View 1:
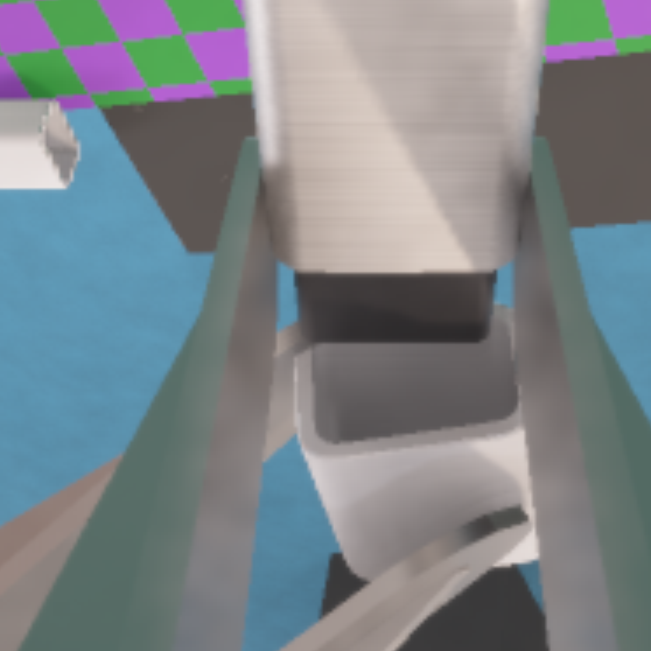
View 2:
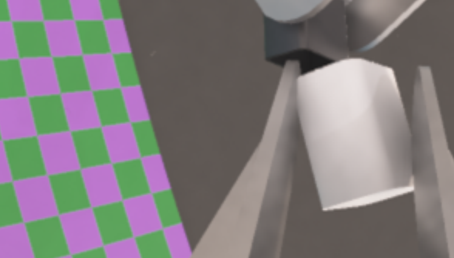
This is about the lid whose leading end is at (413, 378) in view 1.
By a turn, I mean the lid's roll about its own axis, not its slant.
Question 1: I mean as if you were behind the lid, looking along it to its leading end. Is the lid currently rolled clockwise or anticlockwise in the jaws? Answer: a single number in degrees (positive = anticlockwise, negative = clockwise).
26

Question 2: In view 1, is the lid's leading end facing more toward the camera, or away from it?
Toward

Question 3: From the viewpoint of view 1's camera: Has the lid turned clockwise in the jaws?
Yes

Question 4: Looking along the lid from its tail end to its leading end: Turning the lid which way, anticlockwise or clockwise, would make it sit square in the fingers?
Clockwise

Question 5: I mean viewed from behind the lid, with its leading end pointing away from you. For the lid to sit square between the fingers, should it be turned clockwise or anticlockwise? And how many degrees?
26° clockwise
